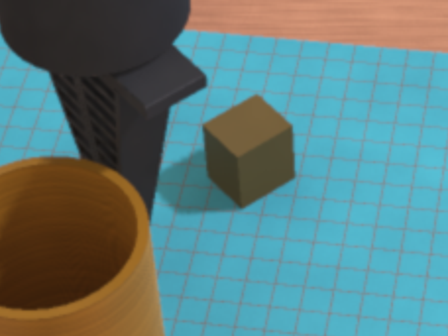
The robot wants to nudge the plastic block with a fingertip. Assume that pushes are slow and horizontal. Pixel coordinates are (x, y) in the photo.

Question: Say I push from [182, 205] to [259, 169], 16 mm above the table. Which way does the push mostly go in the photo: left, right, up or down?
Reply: right

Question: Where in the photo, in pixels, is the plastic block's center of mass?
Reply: [249, 151]

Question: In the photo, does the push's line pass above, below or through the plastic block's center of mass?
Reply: Below it

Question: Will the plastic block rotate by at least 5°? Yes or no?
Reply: Yes
